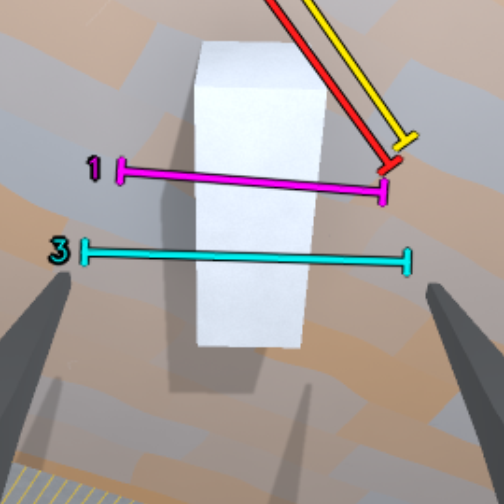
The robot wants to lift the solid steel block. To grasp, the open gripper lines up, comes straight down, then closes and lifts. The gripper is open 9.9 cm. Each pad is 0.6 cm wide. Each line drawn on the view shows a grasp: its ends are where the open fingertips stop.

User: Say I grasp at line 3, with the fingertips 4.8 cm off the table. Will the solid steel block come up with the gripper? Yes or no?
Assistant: No
